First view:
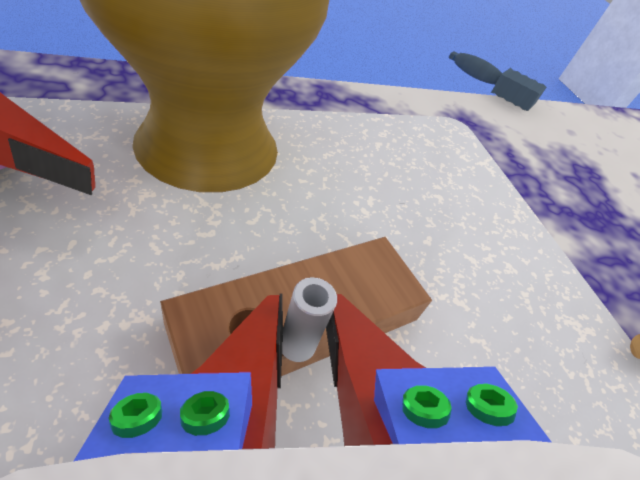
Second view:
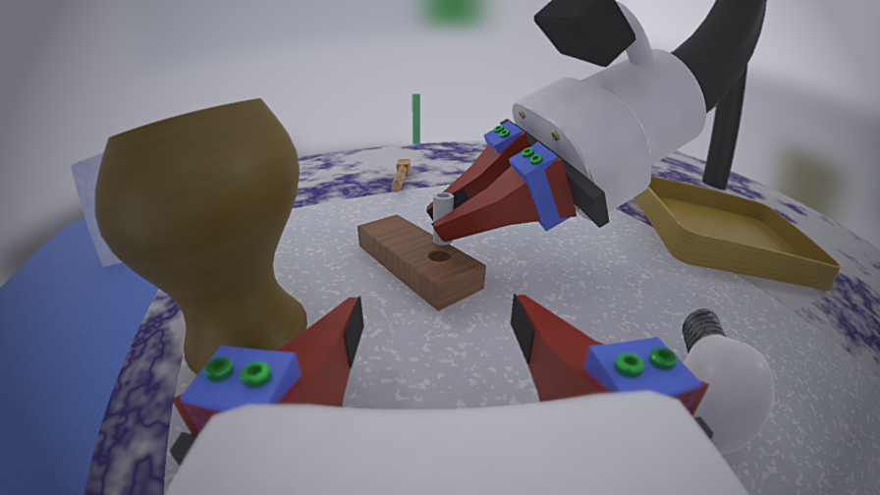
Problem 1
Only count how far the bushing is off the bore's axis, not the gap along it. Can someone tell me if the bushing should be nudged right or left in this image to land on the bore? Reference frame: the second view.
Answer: It should be nudged left.

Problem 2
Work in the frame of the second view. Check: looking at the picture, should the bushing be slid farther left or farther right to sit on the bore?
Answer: Farther left

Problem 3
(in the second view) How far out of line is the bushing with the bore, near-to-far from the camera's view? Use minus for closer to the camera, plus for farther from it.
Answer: +14.2 mm

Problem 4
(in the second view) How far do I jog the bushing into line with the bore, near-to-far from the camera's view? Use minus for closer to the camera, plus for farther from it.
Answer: -14.2 mm

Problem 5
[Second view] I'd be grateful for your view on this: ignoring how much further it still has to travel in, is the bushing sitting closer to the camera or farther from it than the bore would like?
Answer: farther
